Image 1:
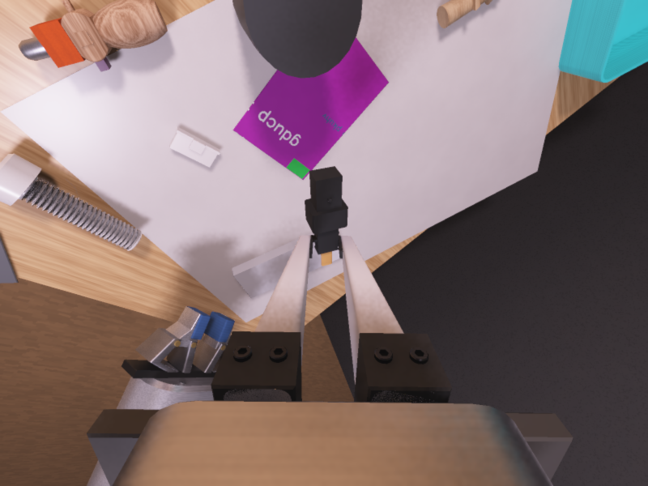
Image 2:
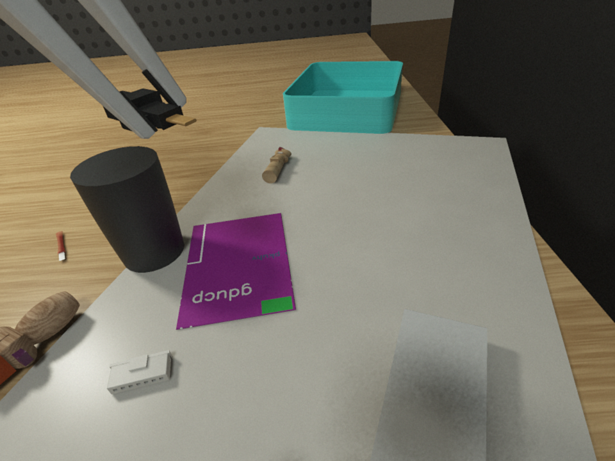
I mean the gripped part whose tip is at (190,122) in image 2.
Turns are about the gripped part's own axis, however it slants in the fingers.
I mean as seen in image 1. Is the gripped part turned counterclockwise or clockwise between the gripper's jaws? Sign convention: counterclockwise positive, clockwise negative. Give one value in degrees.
19

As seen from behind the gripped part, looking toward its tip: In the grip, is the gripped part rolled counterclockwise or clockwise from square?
counterclockwise

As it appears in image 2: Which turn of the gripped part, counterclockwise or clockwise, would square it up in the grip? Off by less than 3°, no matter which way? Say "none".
counterclockwise

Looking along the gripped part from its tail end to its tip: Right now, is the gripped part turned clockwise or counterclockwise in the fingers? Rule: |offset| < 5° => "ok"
counterclockwise
